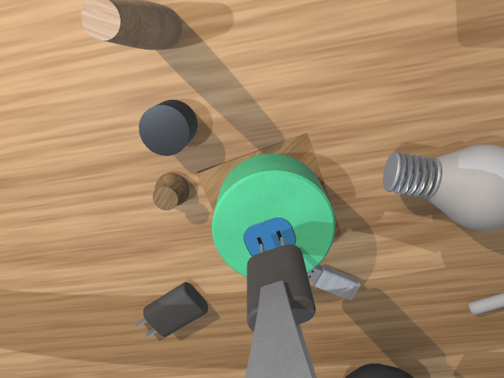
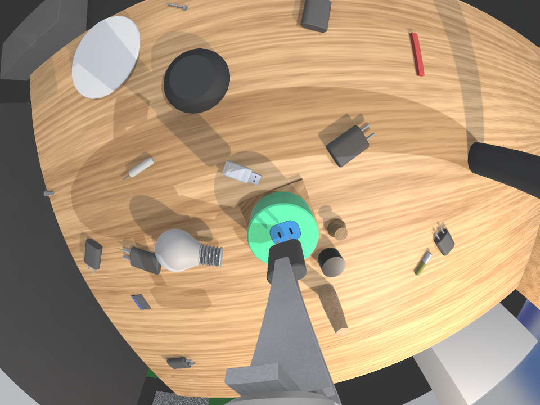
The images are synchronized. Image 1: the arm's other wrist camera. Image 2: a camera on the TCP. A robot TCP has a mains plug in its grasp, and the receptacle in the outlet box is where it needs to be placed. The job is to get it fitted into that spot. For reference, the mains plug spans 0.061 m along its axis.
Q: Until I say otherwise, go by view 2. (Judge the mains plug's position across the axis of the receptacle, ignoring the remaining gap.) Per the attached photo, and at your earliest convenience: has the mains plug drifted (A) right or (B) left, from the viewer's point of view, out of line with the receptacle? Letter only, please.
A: B

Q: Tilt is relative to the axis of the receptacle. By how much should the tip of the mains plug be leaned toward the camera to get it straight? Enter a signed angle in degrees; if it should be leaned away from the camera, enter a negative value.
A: 3.3°

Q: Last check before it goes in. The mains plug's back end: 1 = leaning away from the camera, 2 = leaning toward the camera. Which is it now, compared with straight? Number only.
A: 2

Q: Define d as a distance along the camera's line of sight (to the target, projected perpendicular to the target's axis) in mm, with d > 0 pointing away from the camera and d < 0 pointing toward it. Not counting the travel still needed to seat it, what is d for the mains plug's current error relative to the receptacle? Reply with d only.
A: 2.4

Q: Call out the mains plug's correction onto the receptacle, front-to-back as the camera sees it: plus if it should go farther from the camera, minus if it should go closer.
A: -2.4 mm

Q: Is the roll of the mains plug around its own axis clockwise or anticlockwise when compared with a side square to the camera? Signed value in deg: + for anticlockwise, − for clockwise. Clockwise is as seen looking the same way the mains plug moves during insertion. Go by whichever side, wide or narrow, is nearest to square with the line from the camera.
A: 16.2
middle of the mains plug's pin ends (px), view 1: (272, 244)
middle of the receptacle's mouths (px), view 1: (269, 239)
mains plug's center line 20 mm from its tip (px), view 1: (275, 263)
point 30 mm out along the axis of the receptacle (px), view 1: (271, 264)
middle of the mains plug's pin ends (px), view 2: (284, 240)
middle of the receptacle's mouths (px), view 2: (285, 233)
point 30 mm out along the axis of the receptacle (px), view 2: (287, 247)
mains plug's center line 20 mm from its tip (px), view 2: (285, 250)
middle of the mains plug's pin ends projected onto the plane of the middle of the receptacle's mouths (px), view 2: (284, 235)
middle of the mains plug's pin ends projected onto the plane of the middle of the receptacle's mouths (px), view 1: (272, 235)

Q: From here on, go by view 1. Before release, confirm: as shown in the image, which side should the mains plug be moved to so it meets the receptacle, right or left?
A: Left

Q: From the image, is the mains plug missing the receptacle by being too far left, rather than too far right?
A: No
